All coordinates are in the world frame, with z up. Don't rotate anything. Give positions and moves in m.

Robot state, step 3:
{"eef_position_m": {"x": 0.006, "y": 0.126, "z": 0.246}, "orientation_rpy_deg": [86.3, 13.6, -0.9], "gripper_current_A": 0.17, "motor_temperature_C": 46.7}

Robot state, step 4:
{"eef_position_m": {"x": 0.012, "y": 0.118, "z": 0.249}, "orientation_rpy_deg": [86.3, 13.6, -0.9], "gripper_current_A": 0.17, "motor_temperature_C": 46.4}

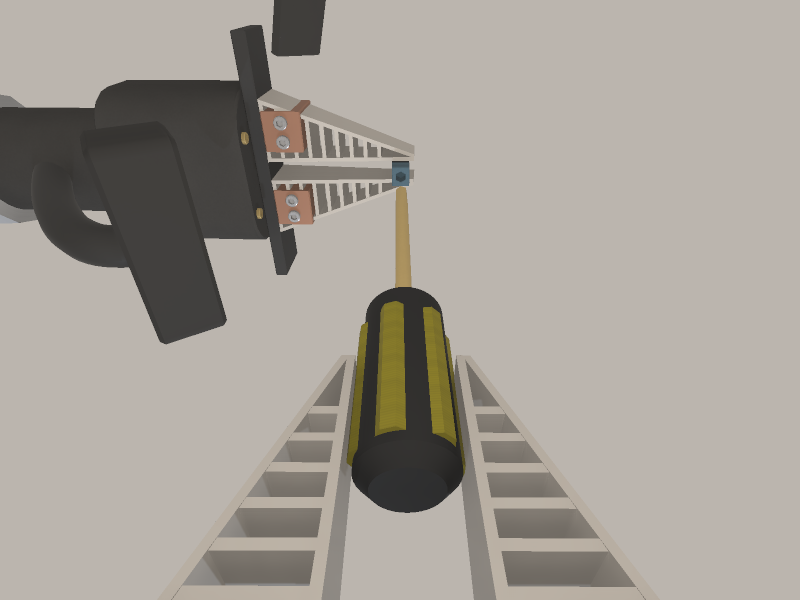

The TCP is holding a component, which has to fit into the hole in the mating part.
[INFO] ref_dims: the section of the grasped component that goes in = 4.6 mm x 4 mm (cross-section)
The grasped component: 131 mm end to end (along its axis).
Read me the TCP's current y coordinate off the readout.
0.118
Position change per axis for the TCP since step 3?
{"x": 0.006, "y": -0.008, "z": 0.003}
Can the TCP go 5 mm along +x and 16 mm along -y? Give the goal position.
{"x": 0.017, "y": 0.102, "z": 0.249}
